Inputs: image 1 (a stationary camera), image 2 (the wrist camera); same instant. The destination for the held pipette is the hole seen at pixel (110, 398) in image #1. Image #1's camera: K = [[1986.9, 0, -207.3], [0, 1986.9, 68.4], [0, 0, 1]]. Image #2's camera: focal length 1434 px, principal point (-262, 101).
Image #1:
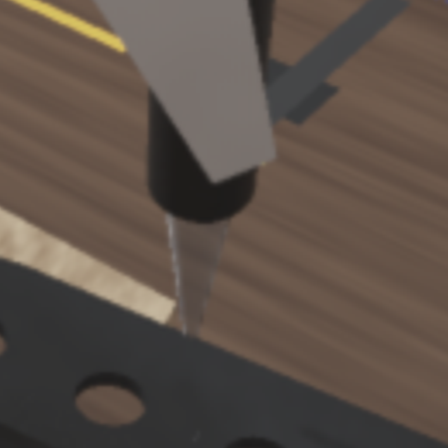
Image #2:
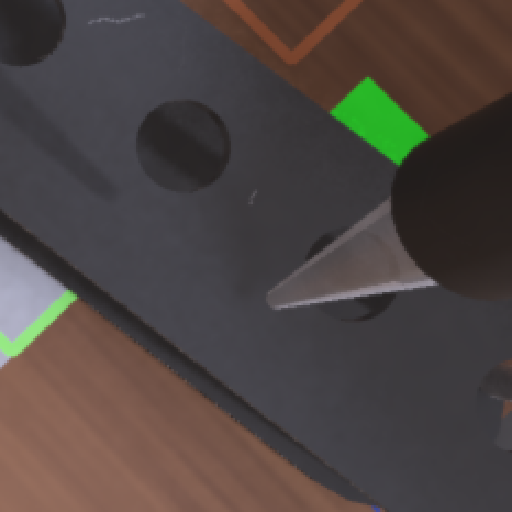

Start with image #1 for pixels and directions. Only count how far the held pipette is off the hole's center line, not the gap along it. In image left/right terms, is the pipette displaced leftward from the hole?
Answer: No
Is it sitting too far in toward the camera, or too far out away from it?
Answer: Too far out away from it
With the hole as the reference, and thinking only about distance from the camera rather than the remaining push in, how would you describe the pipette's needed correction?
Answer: Closer to the camera
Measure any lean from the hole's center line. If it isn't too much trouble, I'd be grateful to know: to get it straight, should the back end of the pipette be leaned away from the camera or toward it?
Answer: Away
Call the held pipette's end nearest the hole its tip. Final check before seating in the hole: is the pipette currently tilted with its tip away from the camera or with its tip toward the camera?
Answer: It is tilted with its tip 14.9° away from the camera.
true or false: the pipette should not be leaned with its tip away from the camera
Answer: true
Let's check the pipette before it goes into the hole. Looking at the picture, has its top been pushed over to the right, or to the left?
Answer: Left
